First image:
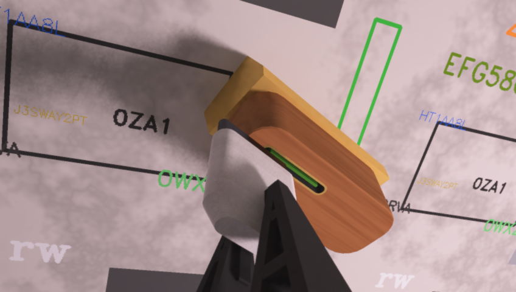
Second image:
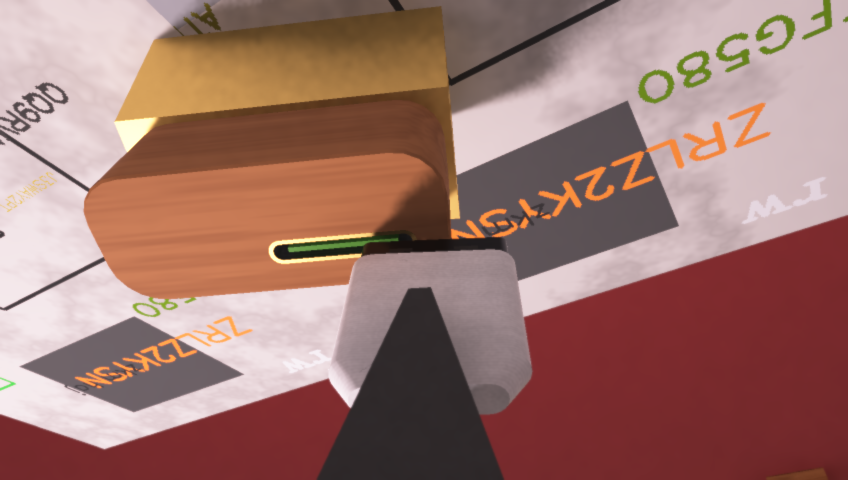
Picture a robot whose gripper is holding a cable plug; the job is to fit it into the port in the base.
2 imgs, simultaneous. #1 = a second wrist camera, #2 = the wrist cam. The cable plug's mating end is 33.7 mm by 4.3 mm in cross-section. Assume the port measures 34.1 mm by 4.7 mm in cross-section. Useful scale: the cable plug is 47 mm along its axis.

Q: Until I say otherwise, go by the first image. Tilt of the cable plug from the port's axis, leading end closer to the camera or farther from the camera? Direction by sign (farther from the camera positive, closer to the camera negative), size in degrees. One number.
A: -1
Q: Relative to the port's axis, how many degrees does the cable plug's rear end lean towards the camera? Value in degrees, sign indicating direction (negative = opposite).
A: -1
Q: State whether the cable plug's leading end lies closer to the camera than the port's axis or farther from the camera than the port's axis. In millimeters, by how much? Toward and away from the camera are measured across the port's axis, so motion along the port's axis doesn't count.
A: 16.2 mm closer
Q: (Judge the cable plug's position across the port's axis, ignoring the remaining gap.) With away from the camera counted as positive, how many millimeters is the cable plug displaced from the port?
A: -16.2 mm
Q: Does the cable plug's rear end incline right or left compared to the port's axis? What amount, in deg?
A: 1° right
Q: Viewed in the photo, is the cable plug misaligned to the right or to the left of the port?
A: Left
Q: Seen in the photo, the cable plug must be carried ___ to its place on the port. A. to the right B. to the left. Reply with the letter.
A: A
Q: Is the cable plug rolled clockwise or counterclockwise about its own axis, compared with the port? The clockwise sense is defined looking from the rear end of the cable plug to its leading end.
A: clockwise
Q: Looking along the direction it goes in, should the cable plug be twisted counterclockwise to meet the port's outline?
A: Yes.
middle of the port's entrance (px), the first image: [294, 171]
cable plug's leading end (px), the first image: [253, 145]
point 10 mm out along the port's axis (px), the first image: [296, 187]
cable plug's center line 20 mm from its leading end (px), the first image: [254, 180]
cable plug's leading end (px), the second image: [434, 246]
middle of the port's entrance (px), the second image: [342, 247]
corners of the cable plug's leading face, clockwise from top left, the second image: [363, 241], [505, 235], [505, 251], [365, 256]
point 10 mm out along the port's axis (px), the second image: [336, 271]
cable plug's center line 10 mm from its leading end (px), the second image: [433, 271]
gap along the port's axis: 2.9 mm
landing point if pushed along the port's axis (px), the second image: [434, 239]
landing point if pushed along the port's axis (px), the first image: [253, 141]
